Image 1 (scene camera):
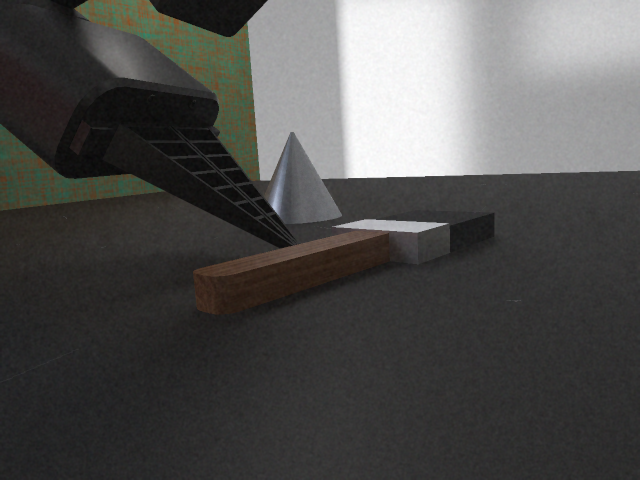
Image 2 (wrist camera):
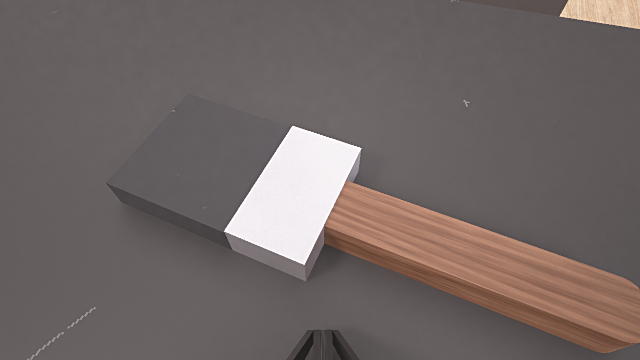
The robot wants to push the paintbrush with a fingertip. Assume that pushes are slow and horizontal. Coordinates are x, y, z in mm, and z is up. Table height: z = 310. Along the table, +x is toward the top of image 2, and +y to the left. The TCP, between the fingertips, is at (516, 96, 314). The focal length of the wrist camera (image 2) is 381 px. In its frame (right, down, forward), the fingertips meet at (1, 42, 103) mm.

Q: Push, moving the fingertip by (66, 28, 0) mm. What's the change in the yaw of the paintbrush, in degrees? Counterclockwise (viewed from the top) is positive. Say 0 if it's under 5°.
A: -26
